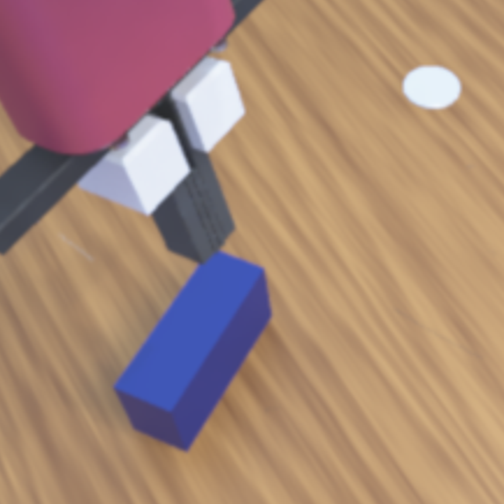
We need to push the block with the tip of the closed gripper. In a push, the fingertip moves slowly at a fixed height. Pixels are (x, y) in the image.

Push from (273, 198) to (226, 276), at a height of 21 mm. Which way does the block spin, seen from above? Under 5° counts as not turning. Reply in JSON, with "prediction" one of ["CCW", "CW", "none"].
{"prediction": "none"}
